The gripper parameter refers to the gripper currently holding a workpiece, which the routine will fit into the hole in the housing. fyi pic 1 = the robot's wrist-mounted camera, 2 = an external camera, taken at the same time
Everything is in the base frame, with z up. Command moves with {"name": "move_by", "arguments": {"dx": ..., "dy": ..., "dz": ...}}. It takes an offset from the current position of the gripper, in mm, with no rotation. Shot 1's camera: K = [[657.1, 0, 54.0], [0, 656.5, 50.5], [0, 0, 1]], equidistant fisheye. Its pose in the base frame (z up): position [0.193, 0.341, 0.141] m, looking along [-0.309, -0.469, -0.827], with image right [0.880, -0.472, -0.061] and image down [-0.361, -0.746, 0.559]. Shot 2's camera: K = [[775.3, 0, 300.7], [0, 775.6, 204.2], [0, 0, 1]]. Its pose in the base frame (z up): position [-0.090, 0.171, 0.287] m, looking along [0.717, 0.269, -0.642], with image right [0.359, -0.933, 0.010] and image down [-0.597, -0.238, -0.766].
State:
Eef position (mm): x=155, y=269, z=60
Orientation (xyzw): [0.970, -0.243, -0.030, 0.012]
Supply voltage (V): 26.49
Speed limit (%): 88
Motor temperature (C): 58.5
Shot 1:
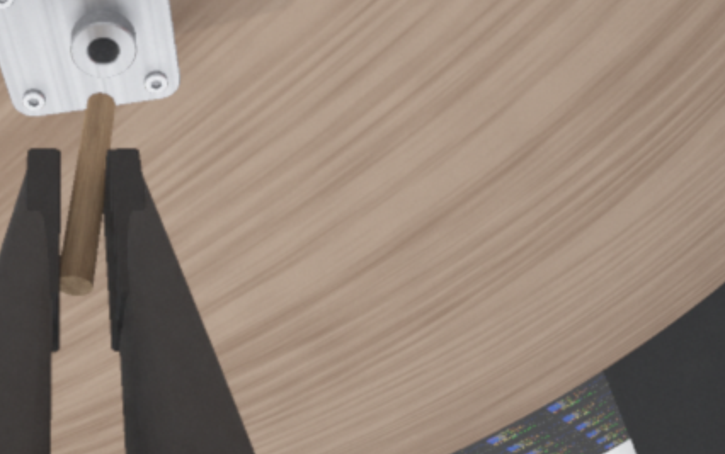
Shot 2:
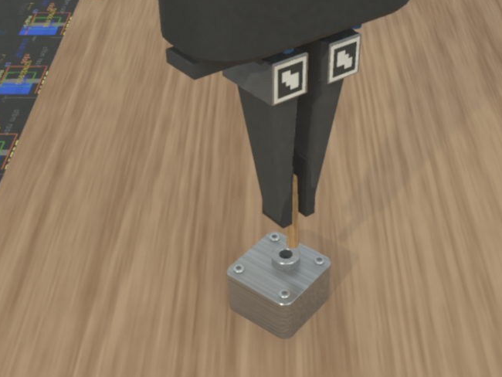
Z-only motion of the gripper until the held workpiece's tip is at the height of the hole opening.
{"name": "move_by", "arguments": {"dx": 0, "dy": 0, "dz": -10}}
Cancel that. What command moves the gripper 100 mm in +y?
{"name": "move_by", "arguments": {"dx": 0, "dy": 100, "dz": 0}}
